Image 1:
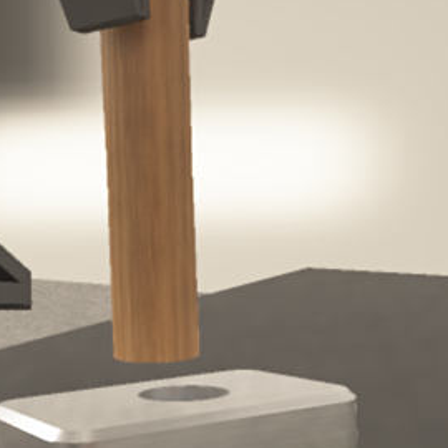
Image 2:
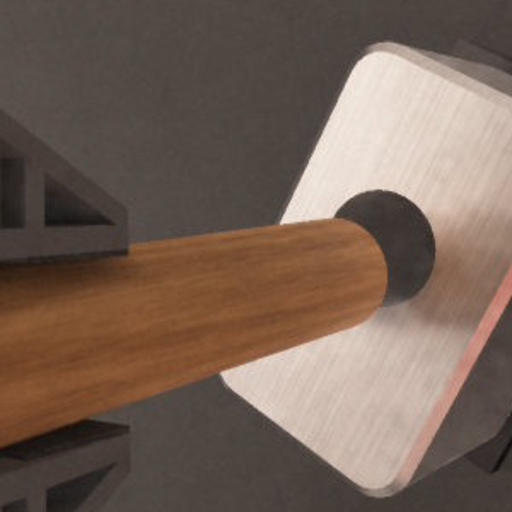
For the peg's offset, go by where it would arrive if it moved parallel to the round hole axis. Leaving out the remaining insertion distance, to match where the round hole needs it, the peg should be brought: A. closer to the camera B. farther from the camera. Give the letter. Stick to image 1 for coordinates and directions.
B

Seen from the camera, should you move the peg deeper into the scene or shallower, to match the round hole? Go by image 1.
Deeper

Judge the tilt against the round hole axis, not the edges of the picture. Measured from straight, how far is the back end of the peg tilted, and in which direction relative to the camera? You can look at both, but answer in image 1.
2°, toward the camera

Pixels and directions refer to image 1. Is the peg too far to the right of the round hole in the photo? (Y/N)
N

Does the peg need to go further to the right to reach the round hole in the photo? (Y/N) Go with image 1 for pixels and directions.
Y

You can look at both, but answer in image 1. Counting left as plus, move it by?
-5 mm
